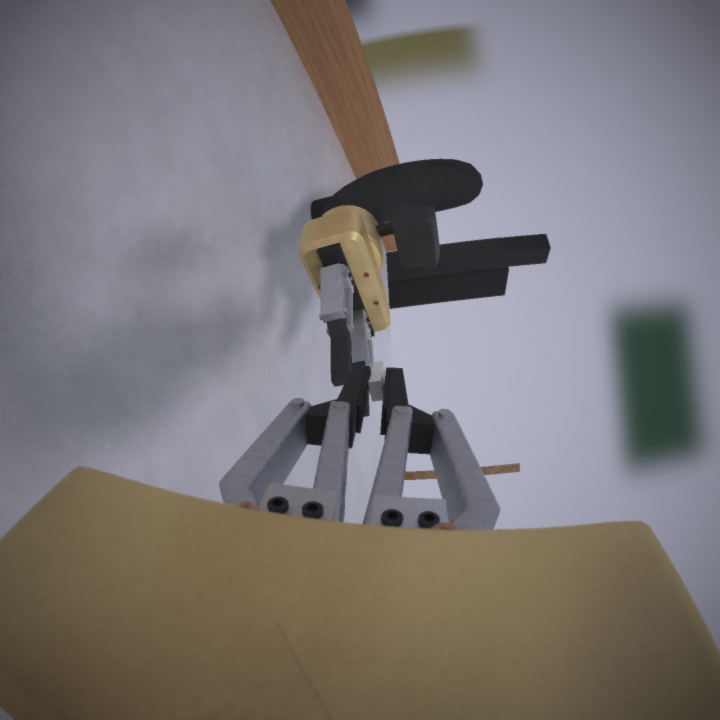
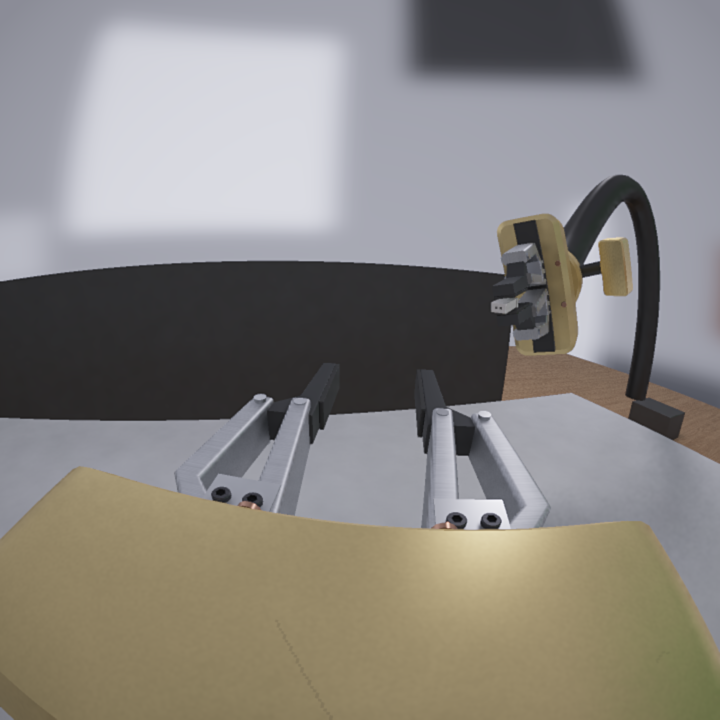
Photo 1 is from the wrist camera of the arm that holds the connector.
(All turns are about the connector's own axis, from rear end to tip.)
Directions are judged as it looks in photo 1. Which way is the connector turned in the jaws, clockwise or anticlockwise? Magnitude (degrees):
Anticlockwise, 13°

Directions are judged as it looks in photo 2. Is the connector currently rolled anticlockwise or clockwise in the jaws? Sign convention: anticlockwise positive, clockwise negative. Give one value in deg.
-13

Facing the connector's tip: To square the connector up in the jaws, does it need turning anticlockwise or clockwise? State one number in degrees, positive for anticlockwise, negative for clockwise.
13
